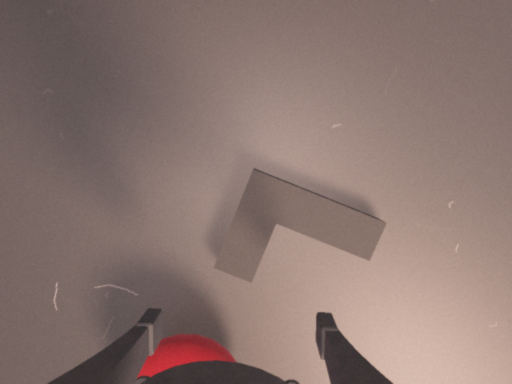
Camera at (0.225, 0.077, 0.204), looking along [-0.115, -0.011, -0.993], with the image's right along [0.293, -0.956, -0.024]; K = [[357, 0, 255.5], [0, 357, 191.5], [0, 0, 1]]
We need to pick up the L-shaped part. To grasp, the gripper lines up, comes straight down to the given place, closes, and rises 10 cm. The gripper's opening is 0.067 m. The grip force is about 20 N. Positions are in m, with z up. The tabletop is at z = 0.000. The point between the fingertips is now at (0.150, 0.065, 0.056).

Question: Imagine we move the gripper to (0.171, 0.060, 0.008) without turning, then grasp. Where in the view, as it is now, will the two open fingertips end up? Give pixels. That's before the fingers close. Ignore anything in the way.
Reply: (205, 250) and (324, 253)

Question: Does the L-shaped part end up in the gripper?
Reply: No

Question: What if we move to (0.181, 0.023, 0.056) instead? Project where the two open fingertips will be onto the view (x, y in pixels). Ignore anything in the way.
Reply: (276, 284) and (434, 288)

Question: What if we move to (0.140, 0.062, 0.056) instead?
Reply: (163, 344) and (315, 348)
